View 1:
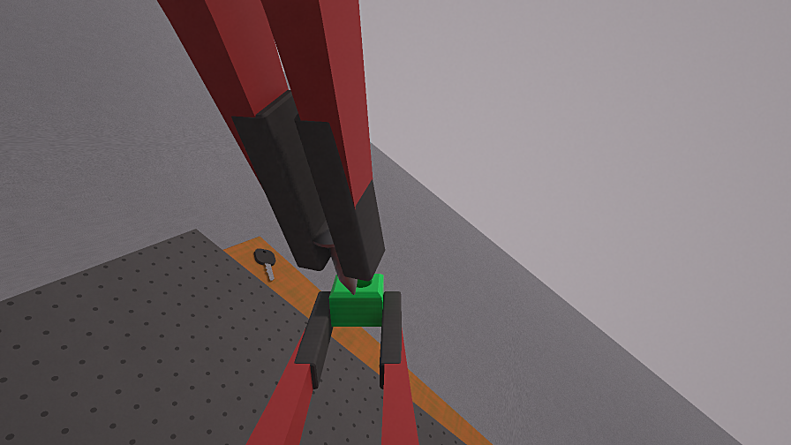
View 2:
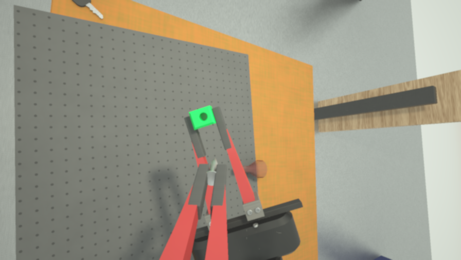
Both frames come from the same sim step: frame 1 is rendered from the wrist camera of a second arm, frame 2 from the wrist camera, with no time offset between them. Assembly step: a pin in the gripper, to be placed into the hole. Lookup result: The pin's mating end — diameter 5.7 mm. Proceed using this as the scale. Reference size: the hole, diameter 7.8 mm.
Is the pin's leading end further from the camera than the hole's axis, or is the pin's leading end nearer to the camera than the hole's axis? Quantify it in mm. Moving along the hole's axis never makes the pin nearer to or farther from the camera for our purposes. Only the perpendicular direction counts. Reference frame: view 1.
37.6 mm nearer
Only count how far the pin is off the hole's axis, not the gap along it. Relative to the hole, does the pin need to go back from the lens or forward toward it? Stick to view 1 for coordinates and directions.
Back from the lens, 37.6 mm.
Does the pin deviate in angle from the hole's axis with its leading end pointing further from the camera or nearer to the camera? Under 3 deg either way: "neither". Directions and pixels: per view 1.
further
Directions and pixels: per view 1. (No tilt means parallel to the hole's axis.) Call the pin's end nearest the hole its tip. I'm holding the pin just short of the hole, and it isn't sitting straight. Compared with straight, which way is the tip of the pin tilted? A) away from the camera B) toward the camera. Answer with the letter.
A
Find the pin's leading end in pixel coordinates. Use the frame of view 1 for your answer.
[353, 293]
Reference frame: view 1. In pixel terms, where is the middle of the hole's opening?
[361, 281]
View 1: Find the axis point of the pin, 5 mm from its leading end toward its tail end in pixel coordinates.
[350, 283]
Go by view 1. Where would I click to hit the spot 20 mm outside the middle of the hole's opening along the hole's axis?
[359, 238]
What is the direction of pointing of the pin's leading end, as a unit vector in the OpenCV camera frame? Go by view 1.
[0.10, 0.73, 0.67]
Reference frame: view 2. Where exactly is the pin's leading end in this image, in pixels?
[215, 158]
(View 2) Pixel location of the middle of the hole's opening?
[203, 116]
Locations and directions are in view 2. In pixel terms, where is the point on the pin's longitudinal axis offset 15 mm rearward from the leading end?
[213, 168]
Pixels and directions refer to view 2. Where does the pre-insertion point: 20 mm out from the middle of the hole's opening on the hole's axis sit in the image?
[199, 116]
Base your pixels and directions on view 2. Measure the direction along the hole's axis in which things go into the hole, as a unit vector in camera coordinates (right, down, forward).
[0.04, -0.06, 1.00]
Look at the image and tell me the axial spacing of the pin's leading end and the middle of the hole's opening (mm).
19.5
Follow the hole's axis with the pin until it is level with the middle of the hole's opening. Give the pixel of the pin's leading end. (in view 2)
[217, 154]
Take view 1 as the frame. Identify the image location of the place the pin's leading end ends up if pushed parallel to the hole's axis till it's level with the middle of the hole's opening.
[356, 345]
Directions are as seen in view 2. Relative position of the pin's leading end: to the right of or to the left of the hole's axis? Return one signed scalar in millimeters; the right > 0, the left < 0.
13.3
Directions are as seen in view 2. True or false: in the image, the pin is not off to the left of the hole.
True
